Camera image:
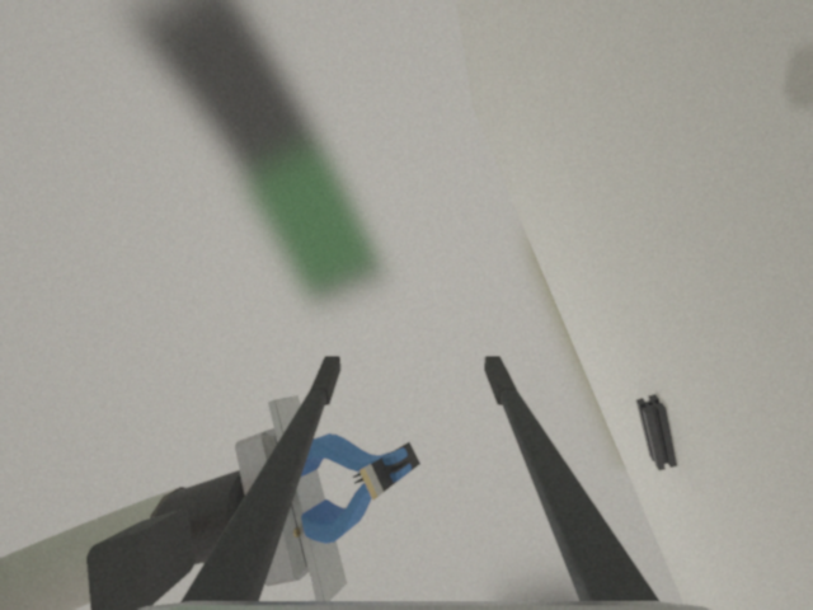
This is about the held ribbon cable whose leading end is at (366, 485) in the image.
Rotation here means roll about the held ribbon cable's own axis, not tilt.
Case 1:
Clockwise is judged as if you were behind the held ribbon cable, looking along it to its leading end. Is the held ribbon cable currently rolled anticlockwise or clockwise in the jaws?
clockwise
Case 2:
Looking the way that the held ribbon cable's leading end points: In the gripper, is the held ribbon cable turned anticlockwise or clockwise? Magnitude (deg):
10° clockwise
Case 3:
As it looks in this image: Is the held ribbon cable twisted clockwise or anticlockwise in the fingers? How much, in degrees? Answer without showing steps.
10° anticlockwise
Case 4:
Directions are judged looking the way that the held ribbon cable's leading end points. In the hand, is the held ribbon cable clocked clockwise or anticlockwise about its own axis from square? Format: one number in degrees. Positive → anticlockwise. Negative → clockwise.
-10
